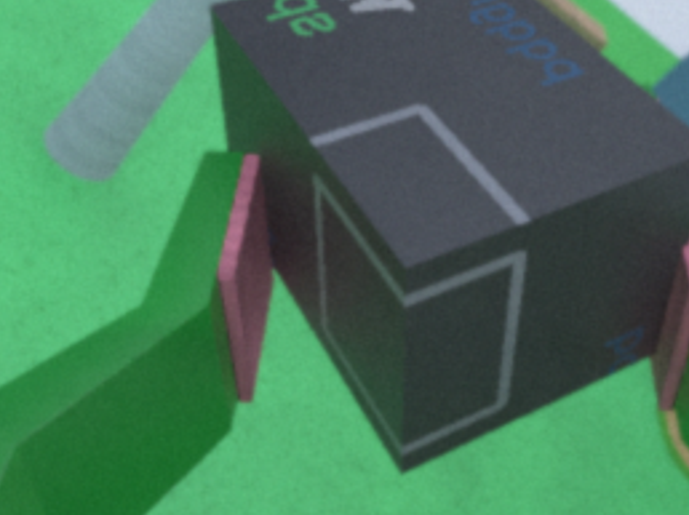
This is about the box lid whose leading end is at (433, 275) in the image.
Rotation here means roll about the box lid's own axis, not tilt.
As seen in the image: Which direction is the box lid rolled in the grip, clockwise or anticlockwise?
anticlockwise
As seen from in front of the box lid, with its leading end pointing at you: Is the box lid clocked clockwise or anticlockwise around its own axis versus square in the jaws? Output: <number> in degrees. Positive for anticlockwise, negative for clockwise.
-30
